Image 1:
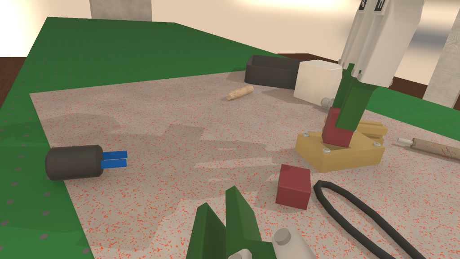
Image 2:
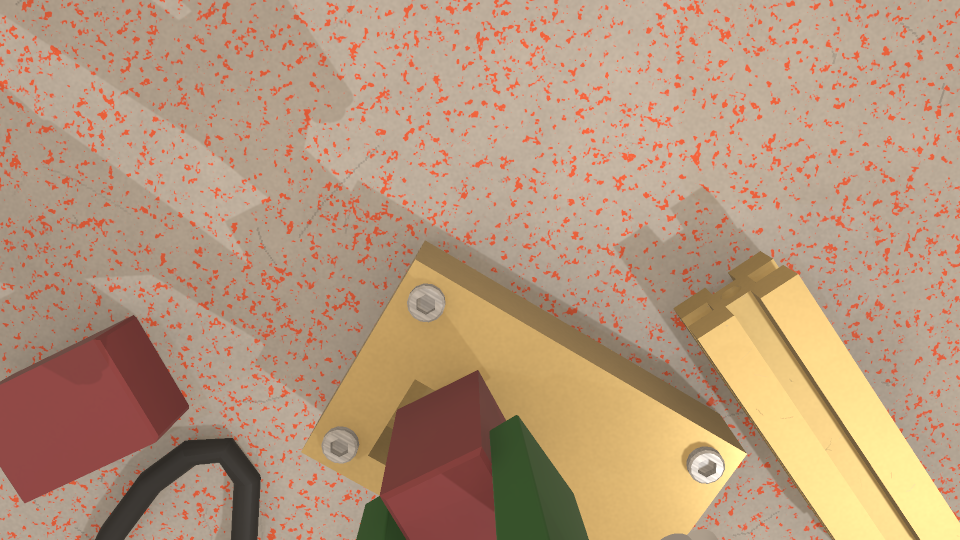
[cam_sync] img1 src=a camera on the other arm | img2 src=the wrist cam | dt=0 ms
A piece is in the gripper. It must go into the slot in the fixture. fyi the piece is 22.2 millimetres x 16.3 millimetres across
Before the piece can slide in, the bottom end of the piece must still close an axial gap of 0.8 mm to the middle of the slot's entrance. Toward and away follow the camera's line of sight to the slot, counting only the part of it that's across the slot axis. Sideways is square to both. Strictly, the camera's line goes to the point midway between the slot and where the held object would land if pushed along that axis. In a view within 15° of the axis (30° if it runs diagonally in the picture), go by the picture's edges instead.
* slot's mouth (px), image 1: [335, 144]
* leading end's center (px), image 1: [334, 141]
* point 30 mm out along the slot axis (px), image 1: [343, 114]
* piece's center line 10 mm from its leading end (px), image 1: [337, 132]
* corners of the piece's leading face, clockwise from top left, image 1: [322, 136], [344, 140], [347, 147], [323, 142]
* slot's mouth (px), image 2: [446, 449]
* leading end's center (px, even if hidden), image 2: [466, 439]
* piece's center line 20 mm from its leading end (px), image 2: [466, 496]
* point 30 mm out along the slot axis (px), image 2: [433, 539]
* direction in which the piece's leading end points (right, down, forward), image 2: [-0.02, -0.24, 0.97]
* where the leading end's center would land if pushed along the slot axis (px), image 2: [466, 437]
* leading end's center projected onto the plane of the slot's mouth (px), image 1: [333, 142]
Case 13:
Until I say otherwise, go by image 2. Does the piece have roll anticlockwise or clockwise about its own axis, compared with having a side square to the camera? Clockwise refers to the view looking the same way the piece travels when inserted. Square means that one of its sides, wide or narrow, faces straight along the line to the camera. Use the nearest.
anticlockwise
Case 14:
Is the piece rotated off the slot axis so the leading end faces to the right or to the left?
left
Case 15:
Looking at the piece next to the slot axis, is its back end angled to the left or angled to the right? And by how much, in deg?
3° right
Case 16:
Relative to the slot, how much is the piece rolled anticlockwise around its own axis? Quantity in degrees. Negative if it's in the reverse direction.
-32
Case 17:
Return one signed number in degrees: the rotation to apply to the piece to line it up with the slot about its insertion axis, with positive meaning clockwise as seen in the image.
-32
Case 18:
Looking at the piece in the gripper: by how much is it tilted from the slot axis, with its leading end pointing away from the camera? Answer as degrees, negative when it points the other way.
-1
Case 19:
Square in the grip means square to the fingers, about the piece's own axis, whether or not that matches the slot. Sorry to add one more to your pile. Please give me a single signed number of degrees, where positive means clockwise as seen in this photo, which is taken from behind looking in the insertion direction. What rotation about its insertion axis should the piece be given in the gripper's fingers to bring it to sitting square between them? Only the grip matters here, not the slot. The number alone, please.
-6
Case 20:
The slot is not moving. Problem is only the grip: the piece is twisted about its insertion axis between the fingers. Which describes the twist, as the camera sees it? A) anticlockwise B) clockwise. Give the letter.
B
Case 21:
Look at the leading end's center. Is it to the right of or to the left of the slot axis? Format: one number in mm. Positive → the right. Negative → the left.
3.4
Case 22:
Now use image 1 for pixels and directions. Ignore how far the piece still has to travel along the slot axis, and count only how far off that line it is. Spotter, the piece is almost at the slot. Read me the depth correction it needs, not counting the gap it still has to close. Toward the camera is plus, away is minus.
+4.1 mm
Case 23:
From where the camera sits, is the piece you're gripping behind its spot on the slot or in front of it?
Behind
